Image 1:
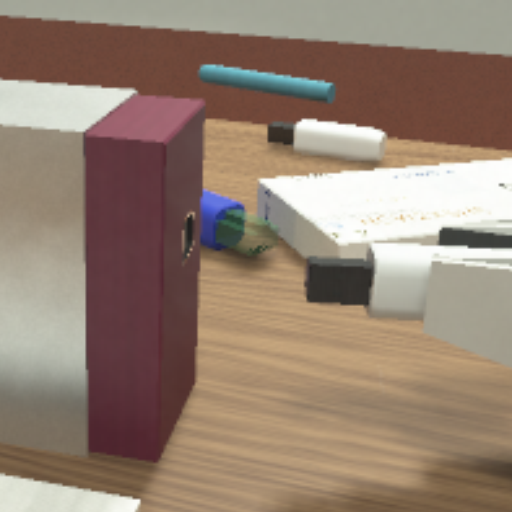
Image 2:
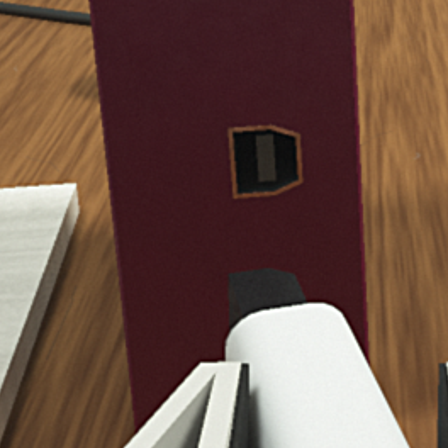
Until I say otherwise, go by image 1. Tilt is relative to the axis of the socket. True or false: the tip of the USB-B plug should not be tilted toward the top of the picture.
False
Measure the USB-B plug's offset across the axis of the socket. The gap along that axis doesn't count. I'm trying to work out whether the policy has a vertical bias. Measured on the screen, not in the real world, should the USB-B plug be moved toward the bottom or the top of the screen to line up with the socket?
Top
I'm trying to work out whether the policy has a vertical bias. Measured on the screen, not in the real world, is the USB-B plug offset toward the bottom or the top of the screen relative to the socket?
Bottom
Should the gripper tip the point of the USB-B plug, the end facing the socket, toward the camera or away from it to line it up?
Away from it
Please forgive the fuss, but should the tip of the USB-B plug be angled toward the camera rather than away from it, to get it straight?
No
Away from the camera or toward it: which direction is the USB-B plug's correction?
Toward the camera.
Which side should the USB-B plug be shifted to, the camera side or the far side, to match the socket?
The camera side, 1.0 mm.
